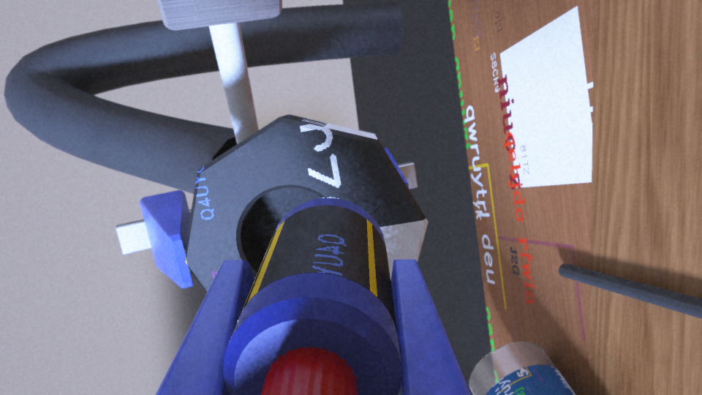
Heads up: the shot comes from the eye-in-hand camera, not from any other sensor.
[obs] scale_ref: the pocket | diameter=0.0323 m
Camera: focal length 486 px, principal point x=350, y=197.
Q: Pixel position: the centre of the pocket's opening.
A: x=291, y=239
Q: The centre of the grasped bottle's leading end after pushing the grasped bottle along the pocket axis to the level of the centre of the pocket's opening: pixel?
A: x=336, y=207
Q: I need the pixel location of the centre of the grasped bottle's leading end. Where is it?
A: x=329, y=248
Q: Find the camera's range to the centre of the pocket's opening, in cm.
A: 15.2 cm
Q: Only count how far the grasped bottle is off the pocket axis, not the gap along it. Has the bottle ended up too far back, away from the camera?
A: No
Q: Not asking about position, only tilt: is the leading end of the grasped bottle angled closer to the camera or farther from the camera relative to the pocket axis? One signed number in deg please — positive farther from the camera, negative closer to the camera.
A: -6.7
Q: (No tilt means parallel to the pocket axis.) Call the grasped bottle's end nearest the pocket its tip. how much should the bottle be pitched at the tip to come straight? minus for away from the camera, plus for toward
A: -6.7°
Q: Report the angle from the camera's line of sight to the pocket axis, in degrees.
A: 18.4°
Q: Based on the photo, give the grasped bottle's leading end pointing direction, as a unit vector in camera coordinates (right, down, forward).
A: [0.01, -0.32, 0.95]
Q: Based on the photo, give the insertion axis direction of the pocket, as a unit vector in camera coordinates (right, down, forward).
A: [0.01, -0.20, 0.98]
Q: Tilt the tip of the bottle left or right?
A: Right
